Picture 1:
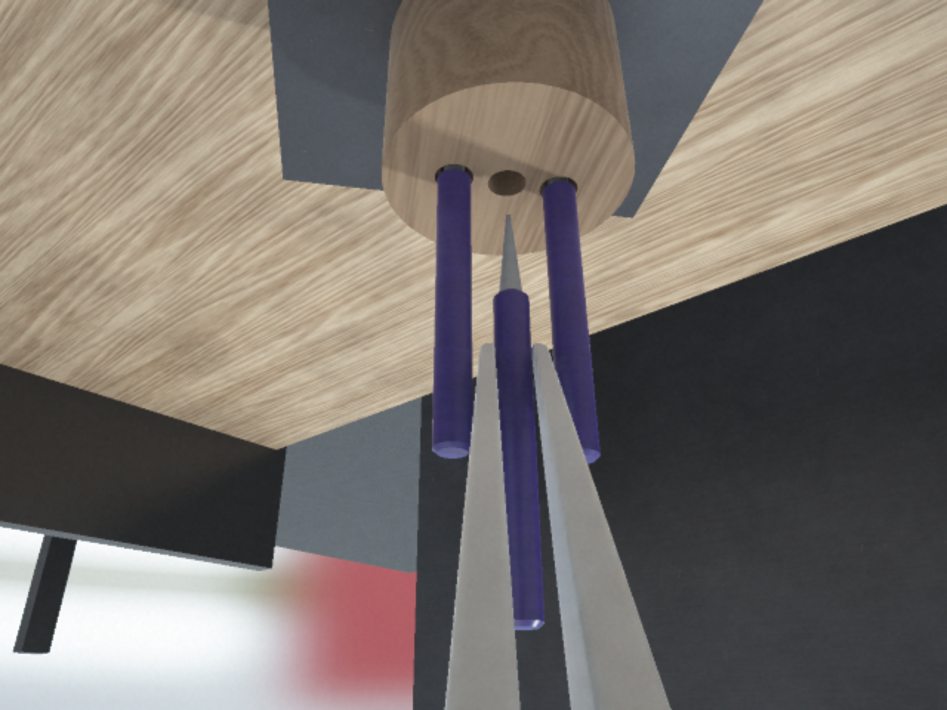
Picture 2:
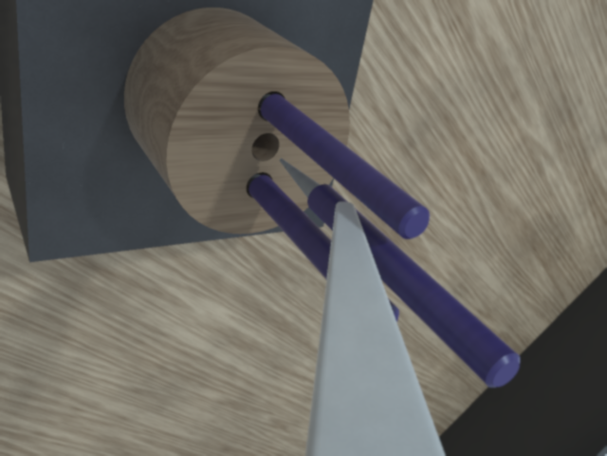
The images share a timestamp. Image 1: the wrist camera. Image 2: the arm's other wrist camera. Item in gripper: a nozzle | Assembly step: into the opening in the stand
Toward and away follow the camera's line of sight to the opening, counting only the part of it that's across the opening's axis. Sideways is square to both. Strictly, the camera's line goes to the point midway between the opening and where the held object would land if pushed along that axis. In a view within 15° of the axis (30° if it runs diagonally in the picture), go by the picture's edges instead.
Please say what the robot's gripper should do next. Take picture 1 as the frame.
It's lined up and straight, so guide it straight in.
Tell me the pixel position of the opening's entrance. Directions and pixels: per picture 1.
[507, 183]
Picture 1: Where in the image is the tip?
[508, 215]
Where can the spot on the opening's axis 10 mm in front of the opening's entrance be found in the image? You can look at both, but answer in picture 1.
[508, 213]
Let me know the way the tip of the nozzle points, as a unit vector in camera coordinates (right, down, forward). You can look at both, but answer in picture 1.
[0.00, -0.89, 0.46]
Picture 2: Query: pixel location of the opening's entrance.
[265, 147]
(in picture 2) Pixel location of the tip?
[280, 159]
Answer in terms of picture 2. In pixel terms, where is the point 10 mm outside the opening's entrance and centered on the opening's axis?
[279, 160]
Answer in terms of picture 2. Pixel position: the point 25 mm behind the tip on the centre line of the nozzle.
[320, 197]
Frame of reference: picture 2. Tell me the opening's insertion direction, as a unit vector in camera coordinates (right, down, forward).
[-0.48, -0.50, 0.72]
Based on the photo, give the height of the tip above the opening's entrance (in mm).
10.1
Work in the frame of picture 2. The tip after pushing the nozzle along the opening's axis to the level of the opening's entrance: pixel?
[267, 146]
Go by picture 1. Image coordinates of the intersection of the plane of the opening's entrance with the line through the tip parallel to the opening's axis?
[507, 184]
